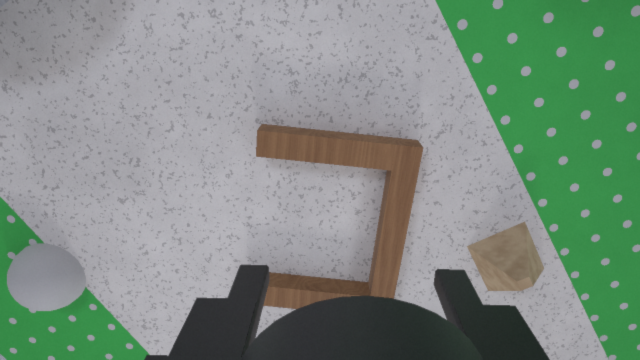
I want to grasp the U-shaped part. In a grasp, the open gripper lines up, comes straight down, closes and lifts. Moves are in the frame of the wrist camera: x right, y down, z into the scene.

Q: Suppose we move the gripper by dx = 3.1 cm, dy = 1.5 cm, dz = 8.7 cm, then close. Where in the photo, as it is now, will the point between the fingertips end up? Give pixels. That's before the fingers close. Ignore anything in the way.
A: (388, 267)

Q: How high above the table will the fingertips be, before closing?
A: 0.7 cm

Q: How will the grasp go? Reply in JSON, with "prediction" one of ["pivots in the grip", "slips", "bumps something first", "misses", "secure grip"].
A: {"prediction": "secure grip"}
